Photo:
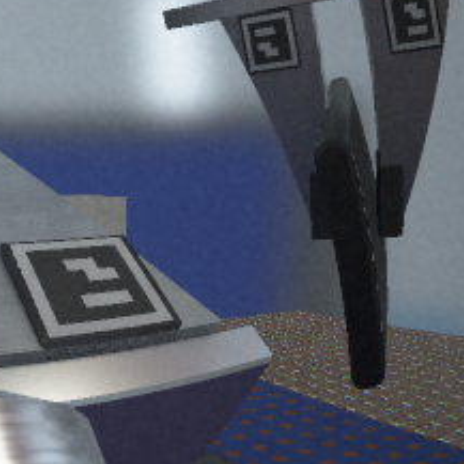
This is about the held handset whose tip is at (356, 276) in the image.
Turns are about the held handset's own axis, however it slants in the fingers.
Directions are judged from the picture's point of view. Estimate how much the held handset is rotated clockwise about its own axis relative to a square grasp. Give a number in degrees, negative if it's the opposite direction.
-12
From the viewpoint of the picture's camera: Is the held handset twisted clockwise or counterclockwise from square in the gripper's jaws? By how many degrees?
Counterclockwise, 12°
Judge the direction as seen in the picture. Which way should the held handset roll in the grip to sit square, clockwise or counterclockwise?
Clockwise
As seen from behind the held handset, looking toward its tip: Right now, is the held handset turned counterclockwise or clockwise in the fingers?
Clockwise
